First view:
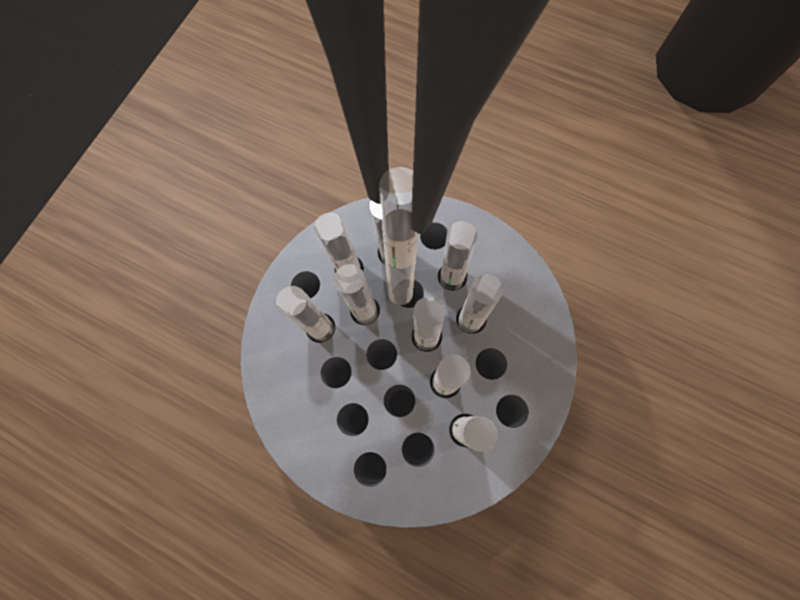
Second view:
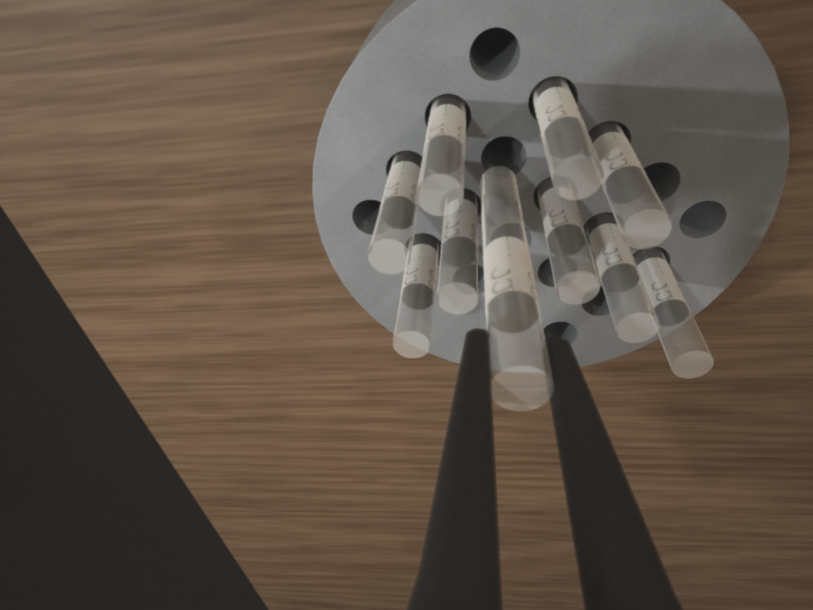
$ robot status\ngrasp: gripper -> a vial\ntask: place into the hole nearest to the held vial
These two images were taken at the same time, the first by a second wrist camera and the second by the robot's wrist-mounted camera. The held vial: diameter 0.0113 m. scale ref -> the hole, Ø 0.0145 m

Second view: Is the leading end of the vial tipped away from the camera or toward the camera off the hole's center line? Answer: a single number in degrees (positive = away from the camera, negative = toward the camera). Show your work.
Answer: Leading end at (497, 181)
50 mm back along its center line: (507, 264)
If it were straight, that would be at (504, 275)
The difference has a component of 10.2 px toward the camera
At about 3.33 px/mm, that's 10.2 / 3.33 = 3.1 mm
Its rear end leans asin(3.1 / 50) = 4° that way, so its leading end points away from the camera
So: 4
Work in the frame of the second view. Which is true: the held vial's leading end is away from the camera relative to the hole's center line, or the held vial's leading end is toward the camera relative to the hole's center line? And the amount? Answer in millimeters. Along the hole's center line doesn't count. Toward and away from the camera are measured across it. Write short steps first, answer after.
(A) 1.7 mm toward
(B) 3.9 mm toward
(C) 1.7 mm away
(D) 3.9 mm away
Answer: The second view: leading end at (497, 181), hole at (503, 157)
The first view: leading end at (400, 293), hole at (409, 293)
Let g be the gap along the axis, d the offset away from the second view's camera, and s the offset to the right in the second view
s ≈ -2.4 mm
In the second view it looks 7.1 mm out along the axis: 0.42 g + 0.91 d + 0.01 s = 7.1
In the first view it looks 0.1 mm out along the axis: 0.27 g - 0.85 d - 0.45 s = 0.1
Solving: g = 8.6 mm, d = 3.9 mm
So: D
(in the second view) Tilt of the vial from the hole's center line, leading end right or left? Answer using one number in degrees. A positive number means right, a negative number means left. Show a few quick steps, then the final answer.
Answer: Leading end at (497, 181)
50 mm back along its center line: (507, 264)
If it were straight, that would be at (504, 275)
The difference has a component of 3.4 px right
At about 4.17 px/mm, that's 3.4 / 4.17 = 0.8 mm
Its rear end leans asin(0.8 / 50) = 1° that way, so its leading end points left
So: -1
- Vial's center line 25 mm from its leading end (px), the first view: (400, 274)
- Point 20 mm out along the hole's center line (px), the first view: (408, 281)
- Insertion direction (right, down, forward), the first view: [0.04, 0.25, 0.97]
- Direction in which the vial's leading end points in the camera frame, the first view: [0.00, 0.30, 0.95]
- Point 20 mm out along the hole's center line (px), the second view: (506, 186)
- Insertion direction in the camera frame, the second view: [0.09, -0.63, 0.77]
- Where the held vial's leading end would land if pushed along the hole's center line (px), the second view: (497, 169)
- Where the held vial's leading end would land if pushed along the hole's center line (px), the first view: (401, 298)
